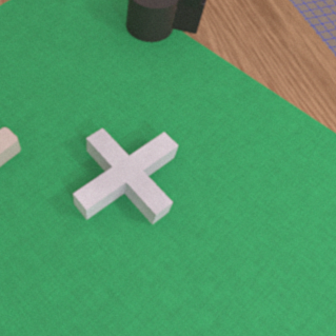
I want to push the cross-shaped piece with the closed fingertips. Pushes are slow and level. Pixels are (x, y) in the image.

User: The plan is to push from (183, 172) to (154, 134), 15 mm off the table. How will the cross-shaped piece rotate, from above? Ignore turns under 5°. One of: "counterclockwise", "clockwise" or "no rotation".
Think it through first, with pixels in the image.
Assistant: In the image, it goes mostly up.
The center of mass is at (126, 174).
The push's line passes right of the center of mass.
Pushing up, right of the center of mass, turns it counterclockwise.
Answer: counterclockwise
